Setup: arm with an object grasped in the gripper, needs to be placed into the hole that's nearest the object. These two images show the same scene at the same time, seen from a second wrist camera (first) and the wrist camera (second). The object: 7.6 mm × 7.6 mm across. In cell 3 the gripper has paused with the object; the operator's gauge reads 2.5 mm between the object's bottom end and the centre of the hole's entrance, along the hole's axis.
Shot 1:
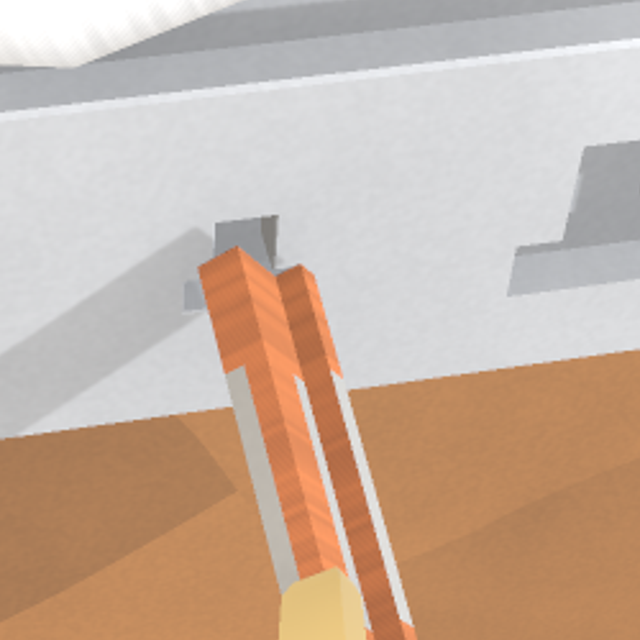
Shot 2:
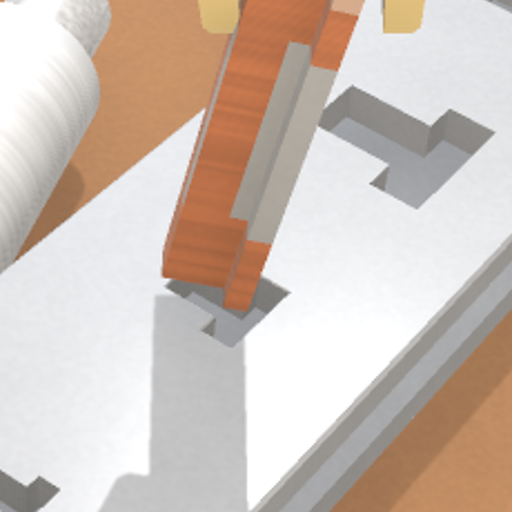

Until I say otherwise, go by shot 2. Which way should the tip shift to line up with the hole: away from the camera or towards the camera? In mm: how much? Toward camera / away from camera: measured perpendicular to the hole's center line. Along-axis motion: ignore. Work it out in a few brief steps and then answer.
Shot 2: tip at [204, 271], hole at [220, 295]
Shot 1: tip at [243, 275], hole at [243, 263]
Let g be the gap along the axis, d the offset away from shot 2's camera, and s the offset to the right in shot 2
s ≈ -1.6 mm
In shot 2 it looks 1.9 mm out along the axis: 0.7 g + 0.71 d + 0.01 s = 1.9
In shot 1 it looks 0.8 mm out along the axis: 0.73 g - 0.22 d + 0.64 s = 0.8
Solving: g = 2.6 mm, d = 0.2 mm
=> Towards, 0.2 mm
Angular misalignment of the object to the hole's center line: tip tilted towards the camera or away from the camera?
Away
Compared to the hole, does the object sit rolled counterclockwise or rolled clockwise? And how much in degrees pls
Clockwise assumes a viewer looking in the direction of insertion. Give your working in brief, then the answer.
Across its tip, its midline runs from [161, 263] to [247, 279]
Matched to the hole, that would run from [170, 246] to [239, 297]
So it's rolled about 35° counterclockwise
=> Counterclockwise, 35°
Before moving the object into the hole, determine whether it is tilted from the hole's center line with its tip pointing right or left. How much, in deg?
Left, 9°
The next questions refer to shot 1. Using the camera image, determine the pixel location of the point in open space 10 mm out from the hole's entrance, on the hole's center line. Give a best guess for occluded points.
[273, 365]
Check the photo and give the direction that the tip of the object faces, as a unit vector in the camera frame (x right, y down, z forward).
[-0.22, -0.90, 0.38]
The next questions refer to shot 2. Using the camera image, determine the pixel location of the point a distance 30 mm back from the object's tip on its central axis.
[292, 14]
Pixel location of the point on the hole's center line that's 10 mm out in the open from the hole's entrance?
[229, 212]
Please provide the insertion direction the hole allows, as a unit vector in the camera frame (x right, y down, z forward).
[-0.11, 0.65, 0.75]
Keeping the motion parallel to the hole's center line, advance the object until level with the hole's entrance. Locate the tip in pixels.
[202, 292]
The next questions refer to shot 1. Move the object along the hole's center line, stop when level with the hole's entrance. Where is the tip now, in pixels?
[236, 250]
